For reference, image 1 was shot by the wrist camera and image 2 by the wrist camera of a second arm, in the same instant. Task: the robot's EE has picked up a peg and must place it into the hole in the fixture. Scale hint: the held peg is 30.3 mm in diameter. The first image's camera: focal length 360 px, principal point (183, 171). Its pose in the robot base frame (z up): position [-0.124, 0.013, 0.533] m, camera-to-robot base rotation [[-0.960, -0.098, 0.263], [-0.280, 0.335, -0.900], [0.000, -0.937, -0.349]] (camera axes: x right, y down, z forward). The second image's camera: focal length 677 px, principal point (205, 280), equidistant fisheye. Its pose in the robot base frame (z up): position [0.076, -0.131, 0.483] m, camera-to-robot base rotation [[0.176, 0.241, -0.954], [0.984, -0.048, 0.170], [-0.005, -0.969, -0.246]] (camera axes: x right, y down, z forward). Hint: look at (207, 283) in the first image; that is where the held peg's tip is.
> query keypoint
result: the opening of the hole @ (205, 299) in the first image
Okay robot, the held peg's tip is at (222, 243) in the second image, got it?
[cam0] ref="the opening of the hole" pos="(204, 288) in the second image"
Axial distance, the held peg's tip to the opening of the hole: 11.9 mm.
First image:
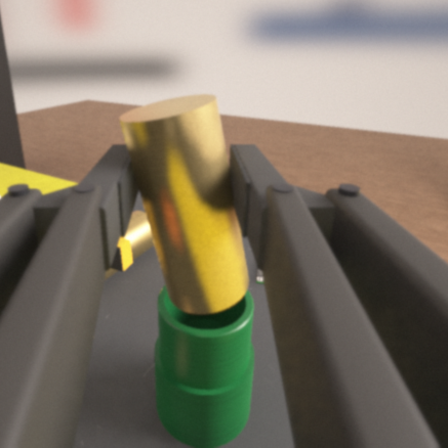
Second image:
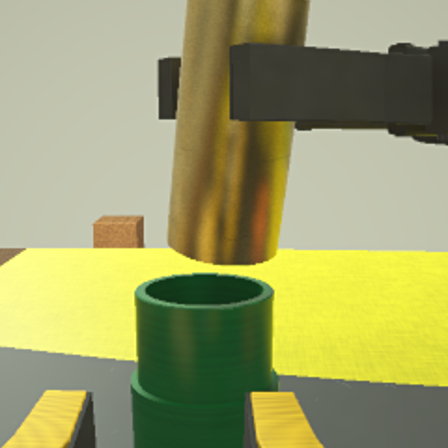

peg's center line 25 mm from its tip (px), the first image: (194, 225)
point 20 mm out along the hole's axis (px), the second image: (203, 215)
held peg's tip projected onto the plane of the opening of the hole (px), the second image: (222, 285)
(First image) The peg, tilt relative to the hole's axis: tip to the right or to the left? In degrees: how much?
12° right
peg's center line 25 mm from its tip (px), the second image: (231, 154)
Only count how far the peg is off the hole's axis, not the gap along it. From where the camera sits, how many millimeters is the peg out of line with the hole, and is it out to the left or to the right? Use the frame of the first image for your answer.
0.8 mm, to the right
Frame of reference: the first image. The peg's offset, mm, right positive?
0.8 mm
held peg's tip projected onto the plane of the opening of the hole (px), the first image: (207, 309)
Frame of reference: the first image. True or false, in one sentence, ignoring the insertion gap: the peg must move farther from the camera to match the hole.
True, it must move farther from the camera.
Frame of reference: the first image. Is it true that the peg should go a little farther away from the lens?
Yes
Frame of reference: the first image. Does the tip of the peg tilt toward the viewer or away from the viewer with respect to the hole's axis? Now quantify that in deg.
1° away
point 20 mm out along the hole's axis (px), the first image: (206, 256)
